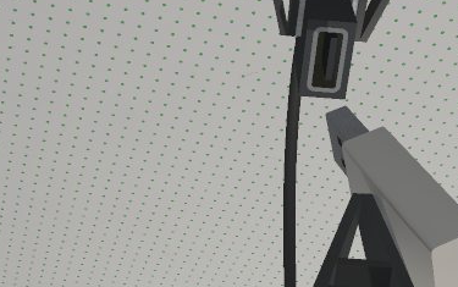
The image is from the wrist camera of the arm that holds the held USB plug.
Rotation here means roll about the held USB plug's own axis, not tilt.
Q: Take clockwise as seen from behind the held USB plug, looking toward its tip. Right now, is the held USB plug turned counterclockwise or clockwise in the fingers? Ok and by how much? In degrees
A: Counterclockwise, 18 deg
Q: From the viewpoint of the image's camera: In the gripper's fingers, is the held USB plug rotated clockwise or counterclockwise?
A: Counterclockwise
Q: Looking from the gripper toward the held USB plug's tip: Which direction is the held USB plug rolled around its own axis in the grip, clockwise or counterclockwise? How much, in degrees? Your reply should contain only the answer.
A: Counterclockwise, 18 deg
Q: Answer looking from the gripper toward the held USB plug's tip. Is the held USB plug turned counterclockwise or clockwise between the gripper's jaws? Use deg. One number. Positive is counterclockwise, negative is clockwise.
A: +18
